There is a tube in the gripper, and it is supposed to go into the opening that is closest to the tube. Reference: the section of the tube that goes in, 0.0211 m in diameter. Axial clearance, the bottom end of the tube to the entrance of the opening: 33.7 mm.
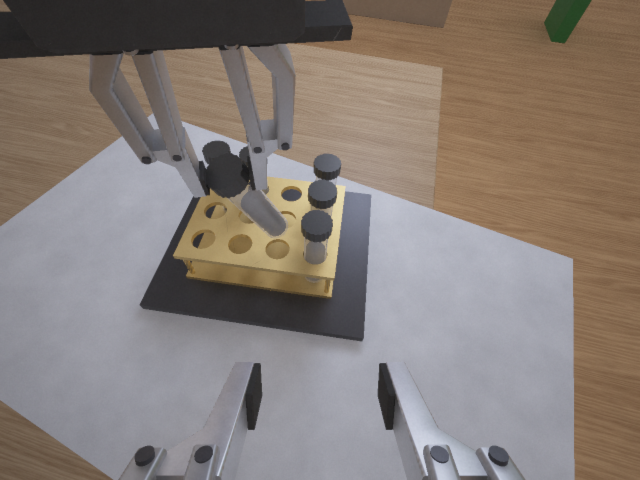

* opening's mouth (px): (277, 248)
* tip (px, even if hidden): (277, 227)
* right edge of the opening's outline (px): (289, 247)
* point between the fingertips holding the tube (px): (230, 183)
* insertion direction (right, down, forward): [-0.03, 0.58, 0.82]
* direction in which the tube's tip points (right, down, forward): [0.26, 0.36, 0.89]
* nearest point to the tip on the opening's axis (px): (274, 227)
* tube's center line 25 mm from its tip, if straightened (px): (275, 208)
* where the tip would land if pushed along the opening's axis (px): (279, 248)

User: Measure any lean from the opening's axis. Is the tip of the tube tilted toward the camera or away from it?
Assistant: away

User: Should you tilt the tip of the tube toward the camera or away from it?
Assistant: toward

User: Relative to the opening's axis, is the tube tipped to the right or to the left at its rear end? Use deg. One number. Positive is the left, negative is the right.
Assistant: 19

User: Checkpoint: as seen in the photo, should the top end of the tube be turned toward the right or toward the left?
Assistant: right
